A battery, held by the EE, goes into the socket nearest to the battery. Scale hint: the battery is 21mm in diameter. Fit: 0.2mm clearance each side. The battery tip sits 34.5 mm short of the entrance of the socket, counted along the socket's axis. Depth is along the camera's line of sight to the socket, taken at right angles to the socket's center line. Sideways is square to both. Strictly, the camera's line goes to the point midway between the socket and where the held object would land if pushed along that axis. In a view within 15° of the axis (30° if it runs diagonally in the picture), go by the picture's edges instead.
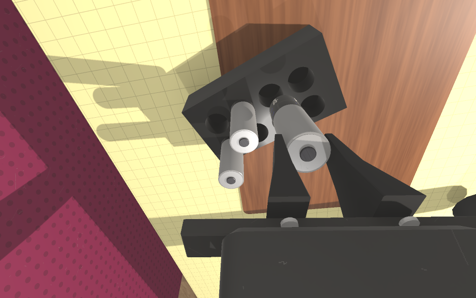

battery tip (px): (284, 109)
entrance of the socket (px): (270, 95)
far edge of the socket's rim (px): (274, 106)
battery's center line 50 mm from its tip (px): (298, 136)
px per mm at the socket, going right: 1.2
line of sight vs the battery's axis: 19°
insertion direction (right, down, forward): [0.00, -0.59, 0.81]
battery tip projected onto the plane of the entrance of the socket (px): (277, 90)
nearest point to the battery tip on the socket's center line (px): (276, 115)

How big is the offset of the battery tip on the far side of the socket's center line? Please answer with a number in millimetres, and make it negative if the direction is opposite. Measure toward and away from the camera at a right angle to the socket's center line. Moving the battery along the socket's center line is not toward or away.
-3

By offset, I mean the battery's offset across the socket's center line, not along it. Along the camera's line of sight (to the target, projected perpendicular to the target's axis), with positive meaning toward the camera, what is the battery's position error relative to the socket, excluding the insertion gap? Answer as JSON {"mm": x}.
{"mm": 3}

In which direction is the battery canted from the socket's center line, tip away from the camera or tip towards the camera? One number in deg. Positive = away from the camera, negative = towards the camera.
10
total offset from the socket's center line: 7 mm
